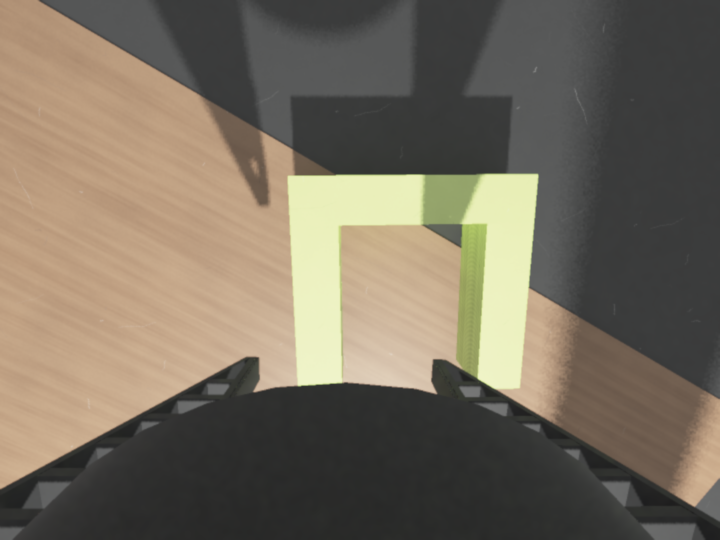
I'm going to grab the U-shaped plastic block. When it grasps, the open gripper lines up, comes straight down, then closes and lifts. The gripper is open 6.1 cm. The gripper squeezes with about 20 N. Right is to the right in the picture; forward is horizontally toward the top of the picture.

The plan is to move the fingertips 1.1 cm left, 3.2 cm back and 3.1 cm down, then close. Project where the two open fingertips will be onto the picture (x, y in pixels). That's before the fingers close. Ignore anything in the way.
(258, 399) and (388, 400)

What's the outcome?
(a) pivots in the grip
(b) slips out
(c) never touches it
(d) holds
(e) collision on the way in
c

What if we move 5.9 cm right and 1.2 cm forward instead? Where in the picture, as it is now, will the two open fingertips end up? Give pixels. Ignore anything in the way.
(428, 333) and (597, 336)

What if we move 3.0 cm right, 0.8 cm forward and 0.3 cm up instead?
(343, 348) and (518, 351)
